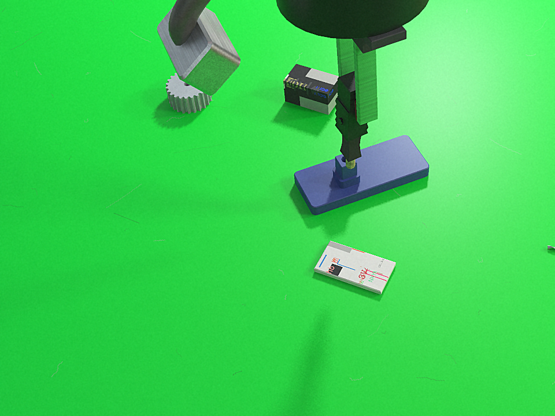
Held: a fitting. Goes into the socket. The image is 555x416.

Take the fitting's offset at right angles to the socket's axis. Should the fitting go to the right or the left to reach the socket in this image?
The left
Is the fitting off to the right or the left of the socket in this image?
The right
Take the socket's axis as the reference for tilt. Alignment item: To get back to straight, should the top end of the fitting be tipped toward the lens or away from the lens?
The top end should be tipped 3.0° away from the lens.
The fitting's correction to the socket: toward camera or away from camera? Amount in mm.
Away from camera, 29.2 mm.
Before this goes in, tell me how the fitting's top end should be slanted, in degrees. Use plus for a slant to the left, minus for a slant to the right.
+2.0°
